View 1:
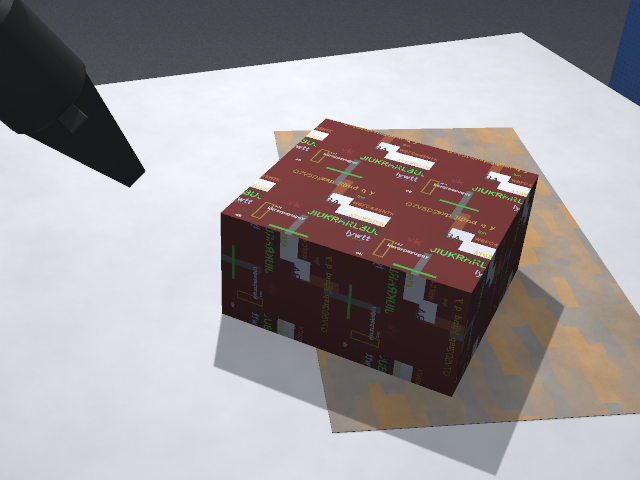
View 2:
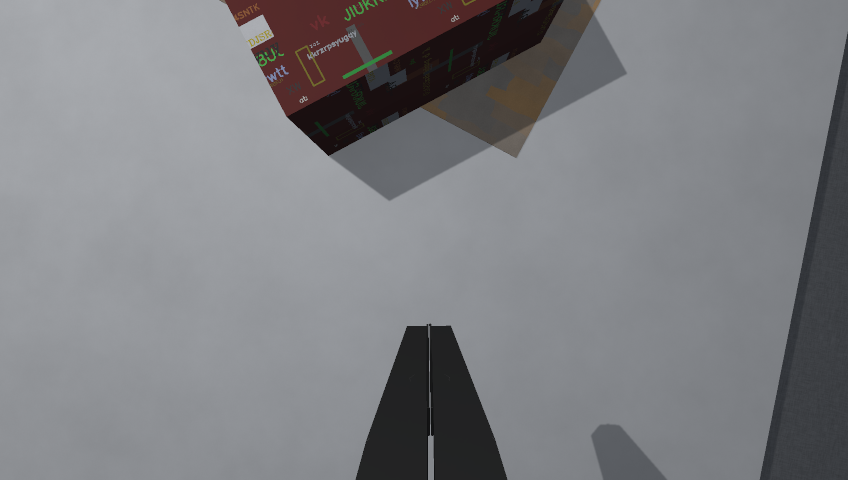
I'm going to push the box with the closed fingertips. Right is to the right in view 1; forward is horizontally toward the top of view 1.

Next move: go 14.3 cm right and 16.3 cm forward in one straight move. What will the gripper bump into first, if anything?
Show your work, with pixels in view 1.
Path of the gripper's tip: [133, 175] to [373, 70]
Height above the table: 20.0 cm to 20.0 cm
Nothing is in the way.
Answer: Nothing
